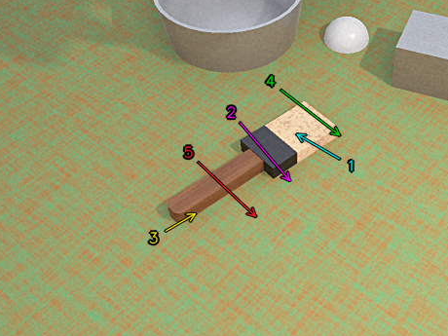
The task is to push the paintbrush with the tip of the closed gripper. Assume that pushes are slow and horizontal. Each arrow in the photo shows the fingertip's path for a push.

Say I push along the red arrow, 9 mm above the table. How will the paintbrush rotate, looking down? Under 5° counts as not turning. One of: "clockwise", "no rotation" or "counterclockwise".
counterclockwise
